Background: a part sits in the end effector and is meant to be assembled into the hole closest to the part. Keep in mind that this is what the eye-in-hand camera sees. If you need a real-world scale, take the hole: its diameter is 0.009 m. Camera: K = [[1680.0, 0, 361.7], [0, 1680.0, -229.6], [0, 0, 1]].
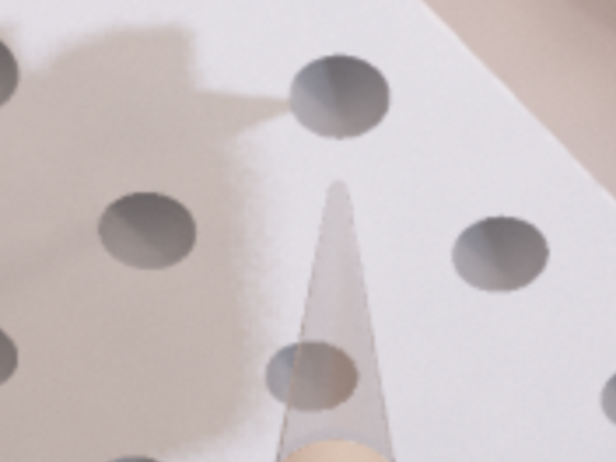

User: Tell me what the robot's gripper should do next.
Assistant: It's lined up and straight, so guide it straight in.
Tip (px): [338, 187]
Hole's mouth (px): [339, 97]
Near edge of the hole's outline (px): [339, 54]
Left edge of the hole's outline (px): [288, 97]
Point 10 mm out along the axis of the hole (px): [338, 169]
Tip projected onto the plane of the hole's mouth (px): [339, 98]
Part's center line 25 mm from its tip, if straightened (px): [335, 424]
